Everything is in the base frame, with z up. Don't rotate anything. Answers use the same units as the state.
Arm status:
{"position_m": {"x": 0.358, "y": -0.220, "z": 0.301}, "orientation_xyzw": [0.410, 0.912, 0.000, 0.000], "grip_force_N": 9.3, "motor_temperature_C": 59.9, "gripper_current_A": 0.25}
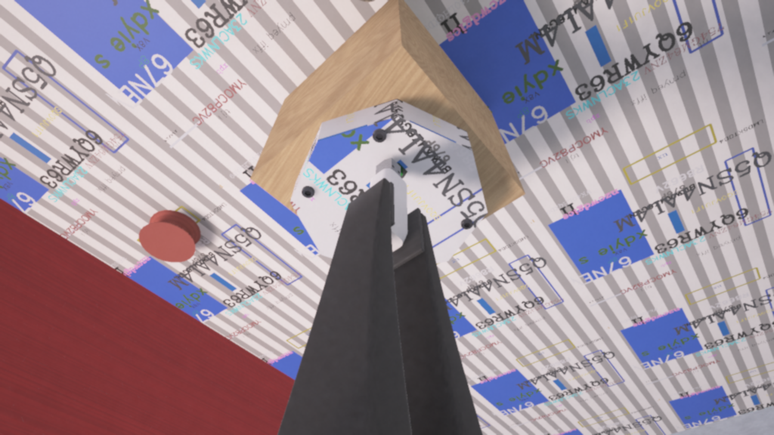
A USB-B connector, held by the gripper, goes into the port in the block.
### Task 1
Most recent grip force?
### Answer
9.3 N
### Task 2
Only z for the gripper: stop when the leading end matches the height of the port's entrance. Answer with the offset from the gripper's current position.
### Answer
{"x": 0.000, "y": 0.000, "z": -0.001}
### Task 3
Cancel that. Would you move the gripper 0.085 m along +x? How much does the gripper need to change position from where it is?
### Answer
{"x": 0.085, "y": 0.000, "z": 0.000}
